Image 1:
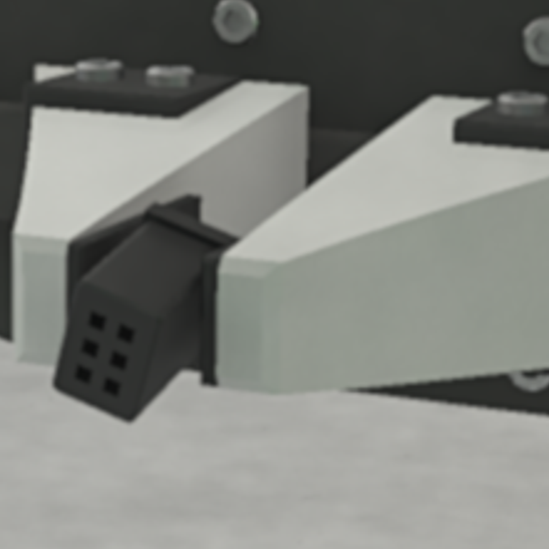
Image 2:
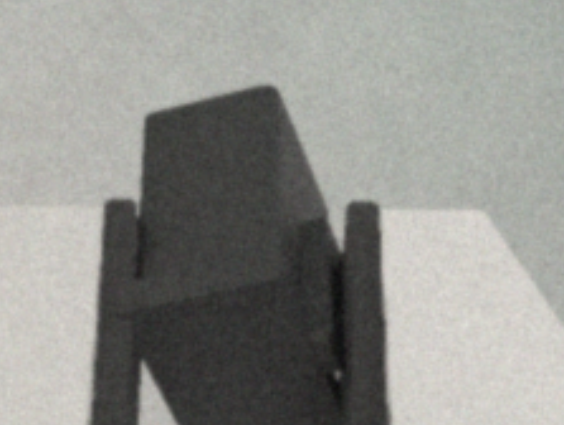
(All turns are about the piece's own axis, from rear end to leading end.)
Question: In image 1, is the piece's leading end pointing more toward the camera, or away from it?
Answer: toward

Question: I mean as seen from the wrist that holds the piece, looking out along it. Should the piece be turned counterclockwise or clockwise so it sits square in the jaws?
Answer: clockwise
